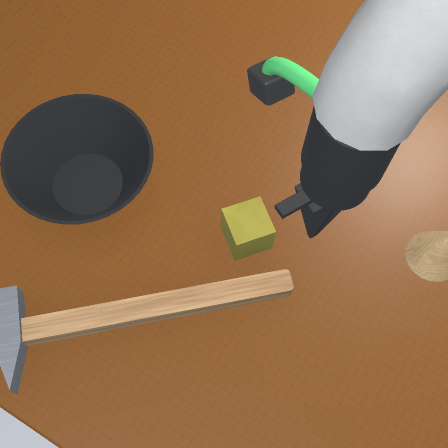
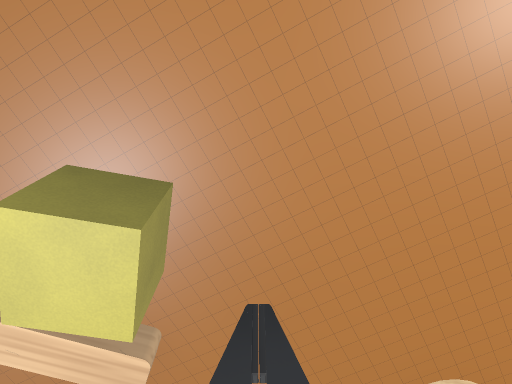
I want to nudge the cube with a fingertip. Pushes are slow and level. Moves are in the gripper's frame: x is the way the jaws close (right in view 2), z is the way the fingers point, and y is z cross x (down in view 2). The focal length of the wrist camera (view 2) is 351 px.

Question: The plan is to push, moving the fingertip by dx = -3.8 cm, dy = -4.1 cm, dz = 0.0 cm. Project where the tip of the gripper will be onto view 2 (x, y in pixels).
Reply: (149, 213)

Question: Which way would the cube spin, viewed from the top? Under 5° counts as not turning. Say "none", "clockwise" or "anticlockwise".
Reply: anticlockwise
